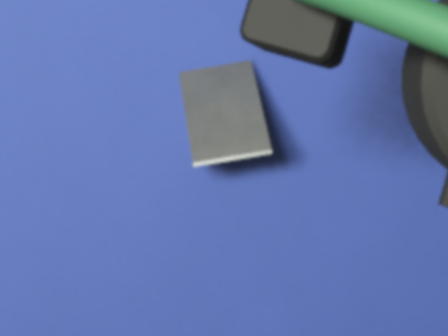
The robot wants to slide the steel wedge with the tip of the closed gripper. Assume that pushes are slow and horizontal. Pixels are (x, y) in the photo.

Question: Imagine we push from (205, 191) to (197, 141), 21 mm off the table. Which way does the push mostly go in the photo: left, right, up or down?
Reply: up

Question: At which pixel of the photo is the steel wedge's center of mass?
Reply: (224, 122)

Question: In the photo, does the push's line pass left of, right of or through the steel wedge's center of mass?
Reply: Left of it

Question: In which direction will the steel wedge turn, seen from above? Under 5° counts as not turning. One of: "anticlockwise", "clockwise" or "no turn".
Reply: clockwise
